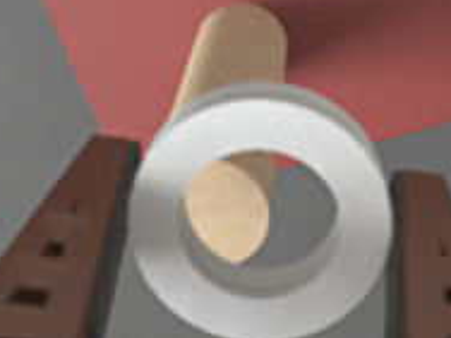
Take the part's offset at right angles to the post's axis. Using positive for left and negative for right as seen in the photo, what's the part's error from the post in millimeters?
-6.6 mm
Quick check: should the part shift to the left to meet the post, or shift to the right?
It should shift to the left.
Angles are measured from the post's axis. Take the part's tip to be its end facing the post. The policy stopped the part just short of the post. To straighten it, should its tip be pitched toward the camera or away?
Its tip should be pitched toward the camera.
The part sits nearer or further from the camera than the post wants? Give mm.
Nearer, 9.0 mm.
